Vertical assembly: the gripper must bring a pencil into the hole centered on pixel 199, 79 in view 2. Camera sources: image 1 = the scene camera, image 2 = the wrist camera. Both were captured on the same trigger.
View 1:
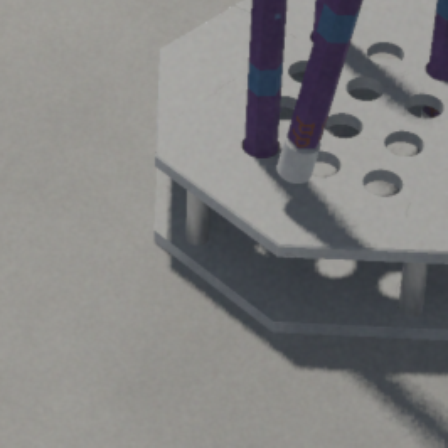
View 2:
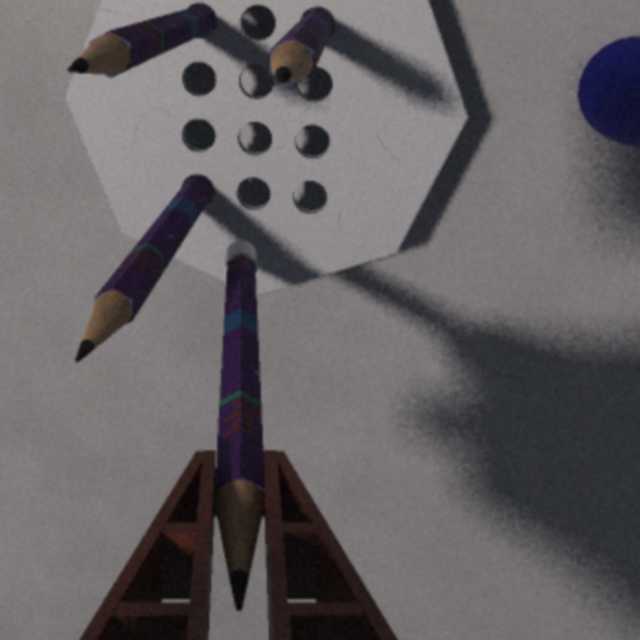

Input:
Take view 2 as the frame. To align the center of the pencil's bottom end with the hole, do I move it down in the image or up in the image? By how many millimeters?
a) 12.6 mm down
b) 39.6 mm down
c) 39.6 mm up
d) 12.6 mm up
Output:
c
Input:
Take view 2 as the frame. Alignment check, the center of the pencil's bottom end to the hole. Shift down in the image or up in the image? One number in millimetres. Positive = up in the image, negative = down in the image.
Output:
39.6
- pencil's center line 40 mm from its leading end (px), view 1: (336, 27)
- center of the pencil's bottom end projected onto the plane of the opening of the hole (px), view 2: (245, 243)
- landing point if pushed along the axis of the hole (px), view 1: (291, 198)
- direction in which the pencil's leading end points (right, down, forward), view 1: [-0.08, 0.74, 0.66]
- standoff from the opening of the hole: 6.9 mm
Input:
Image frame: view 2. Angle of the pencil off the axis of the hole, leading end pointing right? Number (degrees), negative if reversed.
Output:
-8
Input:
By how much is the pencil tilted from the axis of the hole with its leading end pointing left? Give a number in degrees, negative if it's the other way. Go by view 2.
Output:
8
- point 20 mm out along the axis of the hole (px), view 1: (312, 1)
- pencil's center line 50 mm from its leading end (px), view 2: (240, 355)
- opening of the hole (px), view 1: (306, 72)
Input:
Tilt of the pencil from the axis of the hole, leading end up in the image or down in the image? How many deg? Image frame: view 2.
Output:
down, 1 degree
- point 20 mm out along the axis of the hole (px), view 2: (179, 93)
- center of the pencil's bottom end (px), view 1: (293, 174)
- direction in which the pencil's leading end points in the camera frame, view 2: [-0.01, -0.18, 0.98]
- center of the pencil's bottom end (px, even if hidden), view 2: (241, 253)
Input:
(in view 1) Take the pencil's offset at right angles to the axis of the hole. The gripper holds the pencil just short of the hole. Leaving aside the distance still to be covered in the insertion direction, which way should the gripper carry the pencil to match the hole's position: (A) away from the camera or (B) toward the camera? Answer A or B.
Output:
A
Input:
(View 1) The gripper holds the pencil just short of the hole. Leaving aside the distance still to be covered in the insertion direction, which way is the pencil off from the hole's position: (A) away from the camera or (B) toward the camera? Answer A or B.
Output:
B
